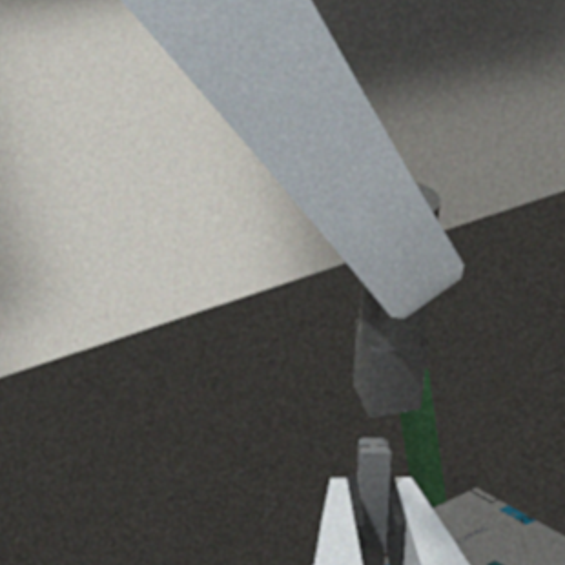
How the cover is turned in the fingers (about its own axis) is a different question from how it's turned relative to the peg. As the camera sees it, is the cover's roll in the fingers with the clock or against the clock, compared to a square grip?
against the clock
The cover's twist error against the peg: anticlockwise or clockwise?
The twist error is anticlockwise.
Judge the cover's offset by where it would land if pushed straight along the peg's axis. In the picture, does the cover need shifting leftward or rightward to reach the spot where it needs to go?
It needs shifting leftward.
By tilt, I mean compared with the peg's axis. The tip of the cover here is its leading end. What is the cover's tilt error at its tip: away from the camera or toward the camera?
The tip is off by 18° away from the camera.
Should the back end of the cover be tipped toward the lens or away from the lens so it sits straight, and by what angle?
Away from the lens, 18°
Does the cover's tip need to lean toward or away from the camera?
It needs to lean toward the camera.
